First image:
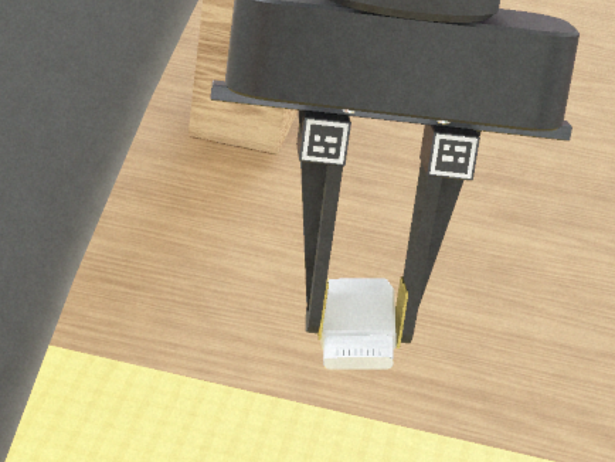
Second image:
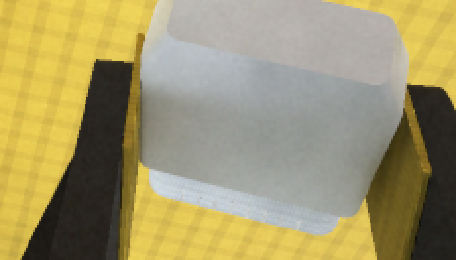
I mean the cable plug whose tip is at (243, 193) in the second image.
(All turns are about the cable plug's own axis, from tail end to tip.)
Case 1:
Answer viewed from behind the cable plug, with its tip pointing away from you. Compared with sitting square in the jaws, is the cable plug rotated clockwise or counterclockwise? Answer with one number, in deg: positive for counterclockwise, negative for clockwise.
-10
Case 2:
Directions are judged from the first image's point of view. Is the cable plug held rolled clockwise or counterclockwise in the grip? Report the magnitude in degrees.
Counterclockwise, 10°
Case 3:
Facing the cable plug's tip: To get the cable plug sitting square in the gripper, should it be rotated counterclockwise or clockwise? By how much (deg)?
Clockwise, 10°
